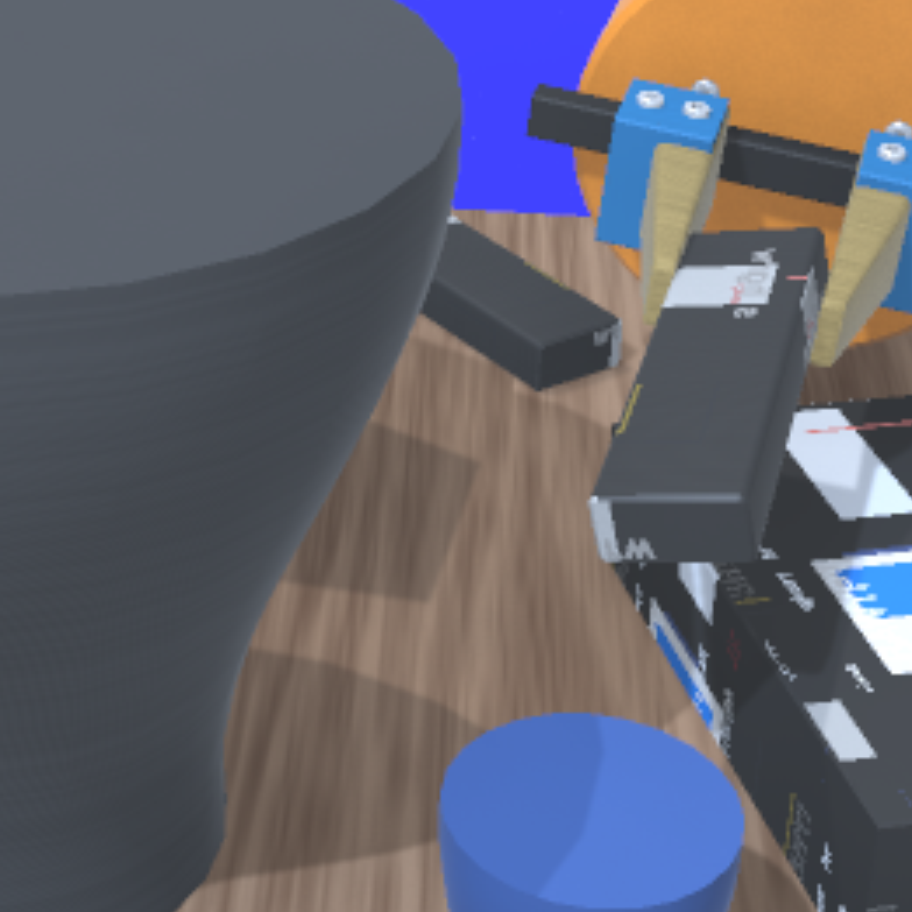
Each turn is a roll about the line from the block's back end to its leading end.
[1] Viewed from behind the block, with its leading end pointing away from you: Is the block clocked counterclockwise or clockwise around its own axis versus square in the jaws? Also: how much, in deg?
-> clockwise, 18°
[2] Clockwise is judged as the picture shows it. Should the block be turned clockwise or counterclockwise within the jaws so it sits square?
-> clockwise
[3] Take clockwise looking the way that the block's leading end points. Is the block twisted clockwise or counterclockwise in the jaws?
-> clockwise
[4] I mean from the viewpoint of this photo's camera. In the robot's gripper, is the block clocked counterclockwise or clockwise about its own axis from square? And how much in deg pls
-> counterclockwise, 18°
